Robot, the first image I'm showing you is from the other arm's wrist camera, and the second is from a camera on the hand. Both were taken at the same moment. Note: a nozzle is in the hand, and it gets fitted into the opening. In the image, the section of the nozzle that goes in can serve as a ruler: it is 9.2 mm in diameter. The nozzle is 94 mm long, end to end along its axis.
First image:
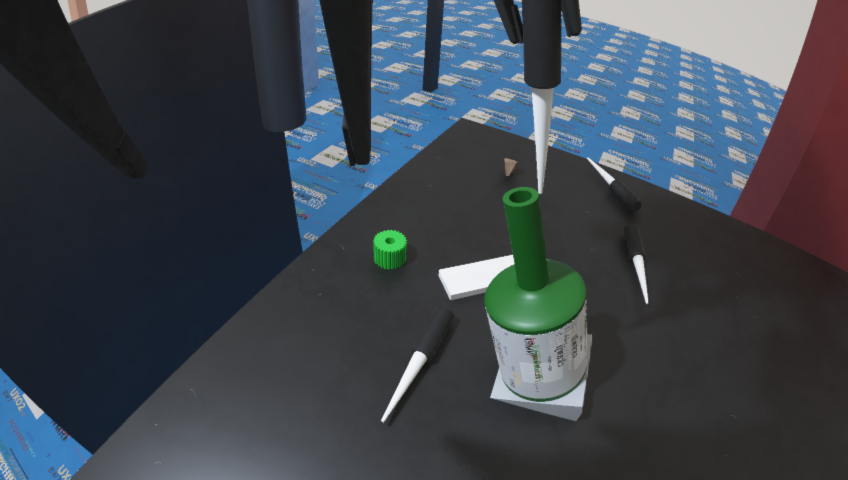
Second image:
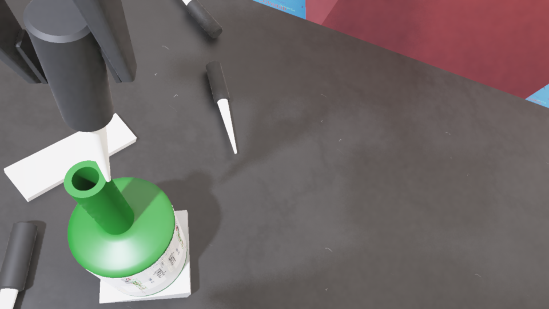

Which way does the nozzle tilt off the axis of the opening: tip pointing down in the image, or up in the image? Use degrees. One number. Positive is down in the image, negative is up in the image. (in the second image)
0

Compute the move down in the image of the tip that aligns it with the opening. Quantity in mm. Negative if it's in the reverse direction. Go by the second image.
-1.8

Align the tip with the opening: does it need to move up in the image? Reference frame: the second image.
Yes

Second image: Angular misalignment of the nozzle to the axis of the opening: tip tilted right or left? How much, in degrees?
Left, 9°

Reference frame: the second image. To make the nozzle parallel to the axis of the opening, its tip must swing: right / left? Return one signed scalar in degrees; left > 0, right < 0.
-9
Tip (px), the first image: [540, 192]
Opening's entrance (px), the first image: [520, 196]
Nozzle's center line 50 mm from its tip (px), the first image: [542, 89]
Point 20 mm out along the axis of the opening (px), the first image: [514, 159]
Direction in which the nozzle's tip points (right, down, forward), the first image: [0.11, 0.76, 0.64]
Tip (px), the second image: [108, 179]
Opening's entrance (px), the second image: [85, 178]
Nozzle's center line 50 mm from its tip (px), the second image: [90, 117]
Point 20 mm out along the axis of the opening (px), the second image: [68, 157]
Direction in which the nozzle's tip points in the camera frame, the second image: [-0.23, 0.44, 0.87]
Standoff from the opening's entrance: 4.0 mm
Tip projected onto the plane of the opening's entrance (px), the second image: [111, 183]
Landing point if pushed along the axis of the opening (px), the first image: [541, 199]
